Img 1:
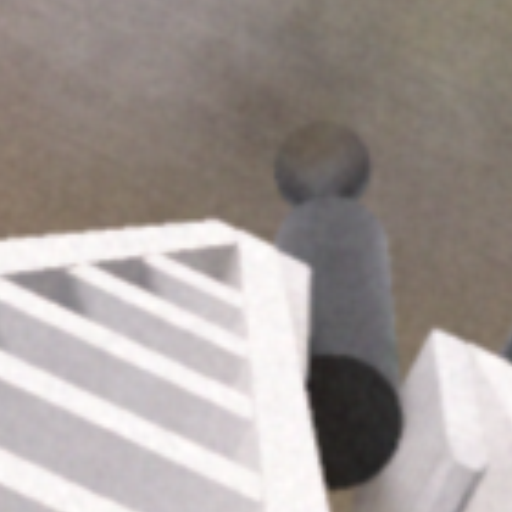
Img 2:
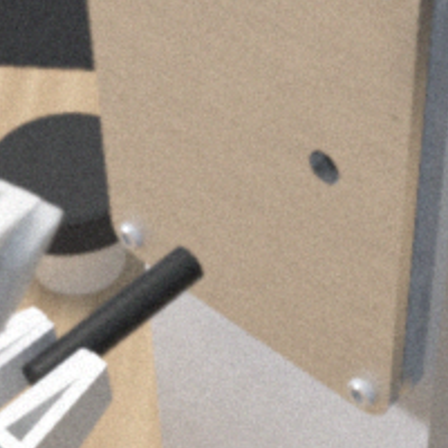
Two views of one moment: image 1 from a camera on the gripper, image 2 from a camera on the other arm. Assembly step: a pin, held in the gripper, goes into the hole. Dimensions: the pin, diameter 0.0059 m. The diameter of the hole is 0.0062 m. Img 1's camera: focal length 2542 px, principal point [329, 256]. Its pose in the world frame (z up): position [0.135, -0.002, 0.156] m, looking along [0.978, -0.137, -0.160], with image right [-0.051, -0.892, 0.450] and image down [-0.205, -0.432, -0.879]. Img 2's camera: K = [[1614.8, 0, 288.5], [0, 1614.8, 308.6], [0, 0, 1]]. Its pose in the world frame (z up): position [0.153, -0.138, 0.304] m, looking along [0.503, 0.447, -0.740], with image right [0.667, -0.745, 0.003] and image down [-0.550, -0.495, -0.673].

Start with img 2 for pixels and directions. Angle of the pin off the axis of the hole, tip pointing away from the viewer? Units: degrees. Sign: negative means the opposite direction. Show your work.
Tip at [189, 262]
20 mm back along its center line: [86, 342]
If it were straight, that would be at [88, 339]
The difference has a component of 3.7 px away from the viewer
At about 2.93 px/mm, that's 3.7 / 2.93 = 1.3 mm
Its tail end leans asin(1.3 / 20) = 4° that way, so its tip points toward the viewer
Final answer: -4
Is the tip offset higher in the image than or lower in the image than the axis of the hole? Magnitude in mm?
1.0 mm higher
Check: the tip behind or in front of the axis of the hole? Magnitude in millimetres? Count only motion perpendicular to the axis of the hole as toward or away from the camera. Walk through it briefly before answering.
Tip at [189, 262], hole at [324, 167]
Gap along the axis ≈ 28.5 mm
Pushed straight in, it lands at [318, 163]
Its miss has a component of 1.9 px away from the viewer
Scale that way ≈ 3.67 px/mm
Offset = 1.9 / 3.67 = 0.5 mm
Final answer: 0.5 mm behind
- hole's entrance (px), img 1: [322, 169]
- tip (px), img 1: [331, 251]
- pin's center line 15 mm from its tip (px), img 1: [331, 328]
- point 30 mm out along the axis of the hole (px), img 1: [350, 268]
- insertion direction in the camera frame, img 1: [-0.05, -0.20, 0.98]
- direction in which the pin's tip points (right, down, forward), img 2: [0.69, -0.57, 0.45]
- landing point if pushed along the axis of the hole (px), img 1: [307, 159]
